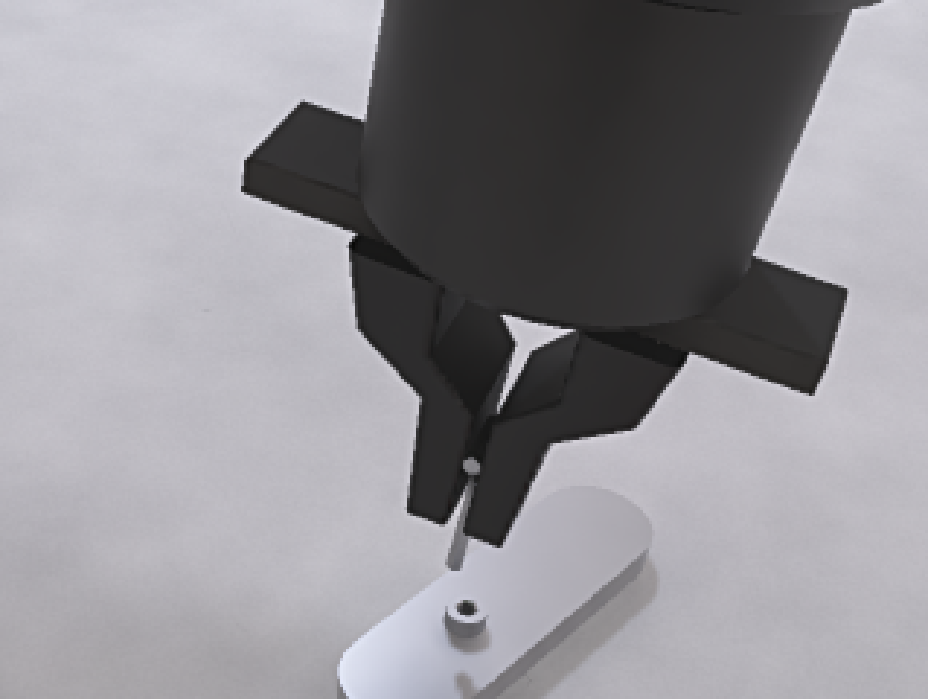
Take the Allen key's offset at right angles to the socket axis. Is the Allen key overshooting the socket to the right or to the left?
left
